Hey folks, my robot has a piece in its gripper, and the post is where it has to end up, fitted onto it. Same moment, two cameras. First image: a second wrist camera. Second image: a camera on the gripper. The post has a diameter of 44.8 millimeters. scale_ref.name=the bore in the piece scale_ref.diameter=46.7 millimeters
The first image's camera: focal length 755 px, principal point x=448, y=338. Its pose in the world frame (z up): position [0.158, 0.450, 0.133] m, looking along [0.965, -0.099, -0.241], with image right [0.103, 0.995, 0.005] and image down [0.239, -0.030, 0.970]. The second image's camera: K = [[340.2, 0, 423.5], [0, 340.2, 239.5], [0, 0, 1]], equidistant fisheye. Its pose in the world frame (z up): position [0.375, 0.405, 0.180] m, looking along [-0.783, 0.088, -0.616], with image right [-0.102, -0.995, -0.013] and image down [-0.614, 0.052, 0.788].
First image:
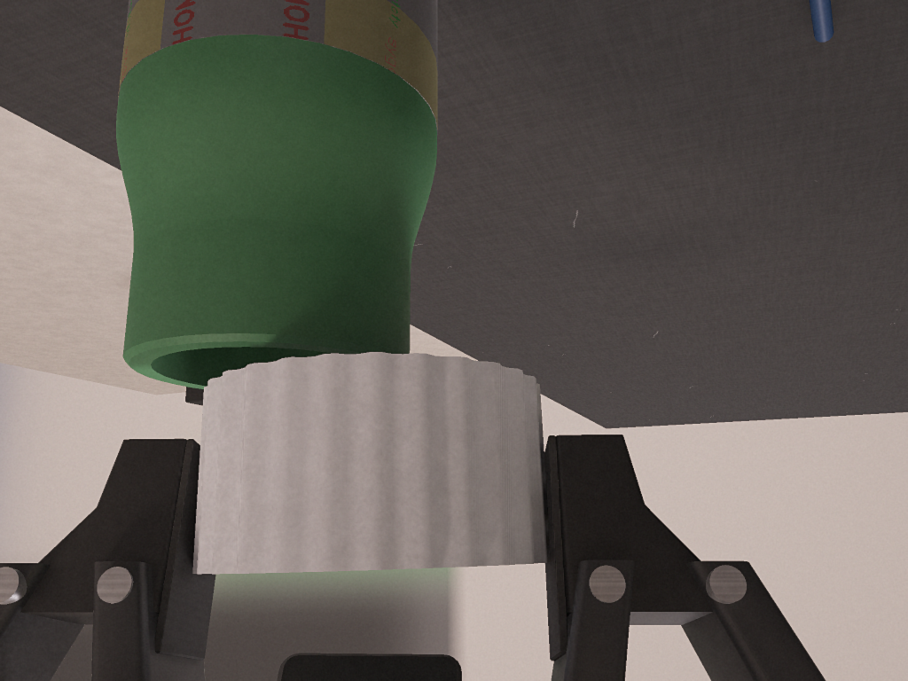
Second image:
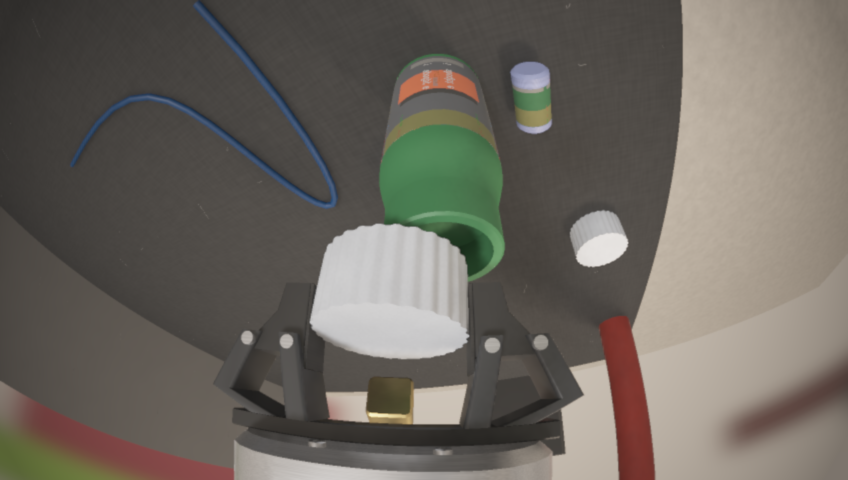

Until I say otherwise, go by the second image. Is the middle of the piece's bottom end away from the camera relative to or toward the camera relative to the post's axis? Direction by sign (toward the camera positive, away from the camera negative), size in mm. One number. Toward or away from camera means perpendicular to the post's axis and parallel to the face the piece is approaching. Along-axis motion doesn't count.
-3.3

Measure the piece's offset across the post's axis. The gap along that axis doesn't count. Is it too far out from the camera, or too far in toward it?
Too far out from the camera, 3.3 mm.

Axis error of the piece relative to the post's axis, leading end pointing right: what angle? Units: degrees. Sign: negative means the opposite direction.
1

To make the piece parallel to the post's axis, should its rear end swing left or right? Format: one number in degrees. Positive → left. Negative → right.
-1

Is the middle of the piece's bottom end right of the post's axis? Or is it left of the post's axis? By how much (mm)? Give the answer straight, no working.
left, 17.2 mm

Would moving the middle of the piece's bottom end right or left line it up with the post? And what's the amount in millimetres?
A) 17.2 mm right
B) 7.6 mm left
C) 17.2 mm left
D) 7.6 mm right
A

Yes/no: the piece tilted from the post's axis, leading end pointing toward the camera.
yes

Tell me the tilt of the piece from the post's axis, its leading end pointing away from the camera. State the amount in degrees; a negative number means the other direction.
-2
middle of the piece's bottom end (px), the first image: x=375, y=394
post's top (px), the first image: x=271, y=372
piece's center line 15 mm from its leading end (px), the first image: x=375, y=491
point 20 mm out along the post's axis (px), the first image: x=265, y=498
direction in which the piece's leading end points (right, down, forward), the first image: [-0.03, -0.96, 0.27]
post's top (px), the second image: x=443, y=255
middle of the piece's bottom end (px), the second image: x=395, y=268
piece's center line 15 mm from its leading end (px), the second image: x=391, y=306
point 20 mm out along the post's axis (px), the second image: x=444, y=304
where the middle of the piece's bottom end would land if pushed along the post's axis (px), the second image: x=395, y=259
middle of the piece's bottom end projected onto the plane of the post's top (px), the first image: x=376, y=368

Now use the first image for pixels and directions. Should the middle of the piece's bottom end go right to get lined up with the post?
no
